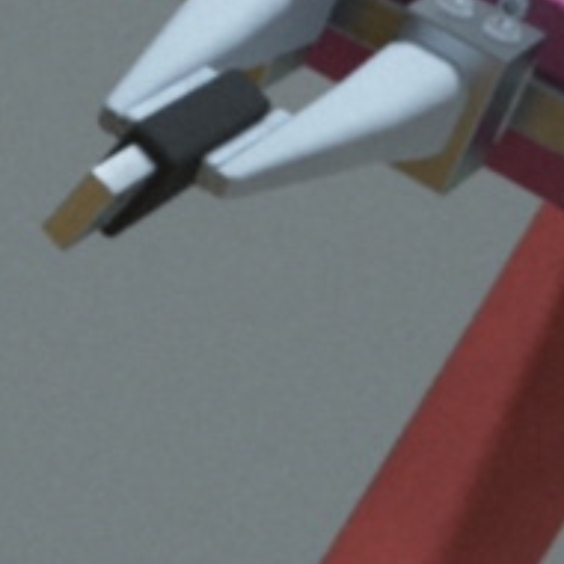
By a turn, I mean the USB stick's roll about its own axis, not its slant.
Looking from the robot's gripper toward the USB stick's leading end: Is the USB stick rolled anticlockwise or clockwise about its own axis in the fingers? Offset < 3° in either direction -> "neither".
anticlockwise
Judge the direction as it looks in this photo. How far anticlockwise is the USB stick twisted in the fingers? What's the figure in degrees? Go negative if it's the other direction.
-19
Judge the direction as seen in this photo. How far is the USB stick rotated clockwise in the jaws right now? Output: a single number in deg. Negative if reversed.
19
